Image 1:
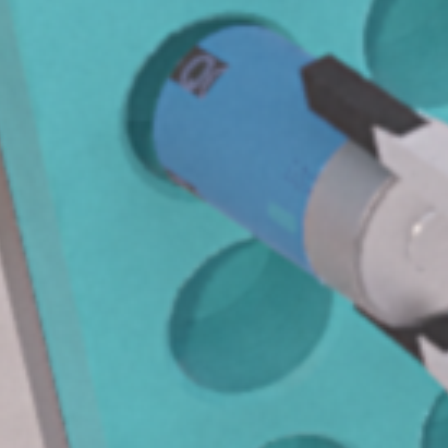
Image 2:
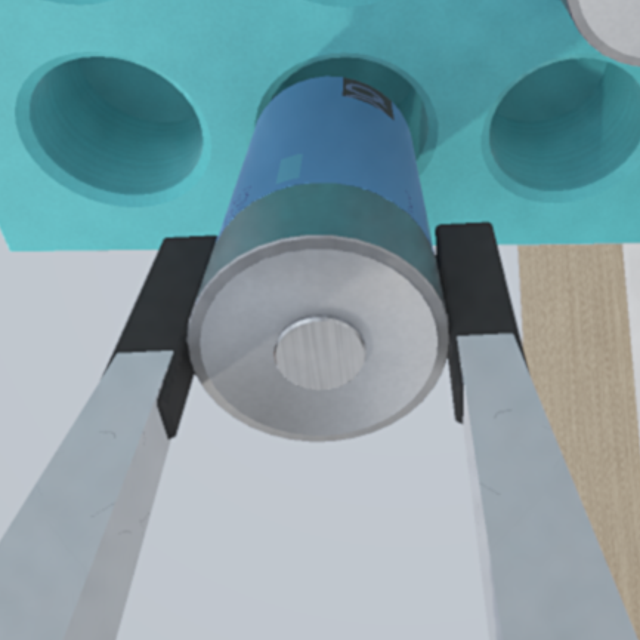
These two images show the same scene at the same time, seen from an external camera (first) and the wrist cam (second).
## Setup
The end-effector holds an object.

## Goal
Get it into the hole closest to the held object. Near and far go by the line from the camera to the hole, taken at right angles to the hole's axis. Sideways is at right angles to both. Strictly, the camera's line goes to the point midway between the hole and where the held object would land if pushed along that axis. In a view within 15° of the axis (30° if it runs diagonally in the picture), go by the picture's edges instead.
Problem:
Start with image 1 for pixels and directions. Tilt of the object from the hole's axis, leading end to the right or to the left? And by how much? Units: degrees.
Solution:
10 degrees left
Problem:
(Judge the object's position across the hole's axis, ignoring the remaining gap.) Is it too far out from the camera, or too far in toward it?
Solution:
Too far in toward the camera, 2.6 mm.
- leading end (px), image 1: x=228, y=109
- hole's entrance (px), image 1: x=218, y=108
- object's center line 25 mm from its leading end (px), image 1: x=307, y=159
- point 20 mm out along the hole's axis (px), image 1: x=260, y=154
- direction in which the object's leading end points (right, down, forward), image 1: [-0.62, -0.38, 0.69]
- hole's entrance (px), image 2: x=347, y=135
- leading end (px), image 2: x=333, y=153
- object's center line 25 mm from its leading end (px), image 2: x=329, y=211
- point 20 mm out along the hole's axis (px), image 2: x=346, y=194
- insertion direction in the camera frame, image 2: [-0.05, -0.62, 0.78]
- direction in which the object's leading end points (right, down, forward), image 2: [-0.07, -0.45, 0.89]
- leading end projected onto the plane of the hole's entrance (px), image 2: x=333, y=135
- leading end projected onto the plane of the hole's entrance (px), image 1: x=215, y=95
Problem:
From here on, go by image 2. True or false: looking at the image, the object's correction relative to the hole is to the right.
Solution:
True
